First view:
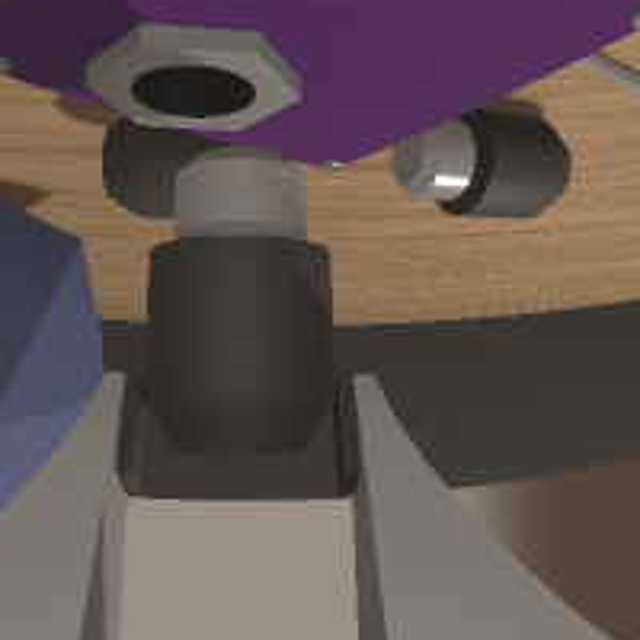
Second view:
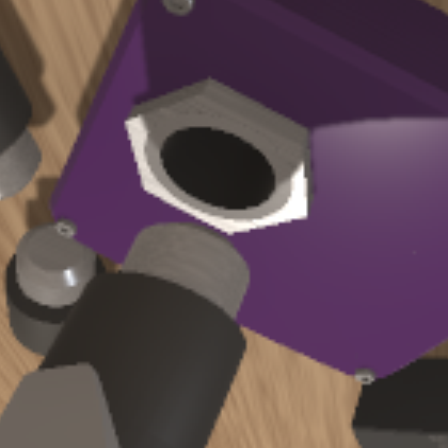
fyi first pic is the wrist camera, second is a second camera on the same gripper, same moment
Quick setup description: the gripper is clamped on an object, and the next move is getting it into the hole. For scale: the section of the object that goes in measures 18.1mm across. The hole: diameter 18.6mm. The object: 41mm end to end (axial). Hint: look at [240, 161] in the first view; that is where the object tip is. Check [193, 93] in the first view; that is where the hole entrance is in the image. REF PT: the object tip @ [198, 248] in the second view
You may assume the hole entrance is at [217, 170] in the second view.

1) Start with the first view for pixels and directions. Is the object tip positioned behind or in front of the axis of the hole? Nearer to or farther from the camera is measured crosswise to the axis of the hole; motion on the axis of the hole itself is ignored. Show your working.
The first view: tip at [240, 161], hole at [193, 93]
The second view: tip at [198, 248], hole at [217, 170]
Let g be the gap along the axis, d the offset away from the first view's camera, and s the offset to the right in the first view
s ≈ 7.0 mm
In the first view it looks 9.6 mm out along the axis: 0.91 g + 0.42 d - 0.01 s = 9.6
In the second view it looks 2.4 mm across the axis (right is positive): -0.89 d + 0.46 s = 2.4
Solving: g = 10.2 mm, d = 0.9 mm
So: Behind
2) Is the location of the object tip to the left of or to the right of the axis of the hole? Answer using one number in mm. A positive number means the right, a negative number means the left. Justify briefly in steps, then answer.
Tip at [240, 161], hole at [193, 93]
Gap along the axis ≈ 10.2 mm
Pushed straight in, it lands at [241, 97]
Its miss has a component of 47.9 px to the right
Scale that way ≈ 6.8 px/mm
Offset = 47.9 / 6.8 = 7.0 mm
So: 7.0
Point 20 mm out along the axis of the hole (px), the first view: [188, 223]
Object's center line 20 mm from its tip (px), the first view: [239, 298]
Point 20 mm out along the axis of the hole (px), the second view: [169, 272]
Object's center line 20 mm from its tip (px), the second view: [147, 357]
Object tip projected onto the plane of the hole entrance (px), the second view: [220, 199]
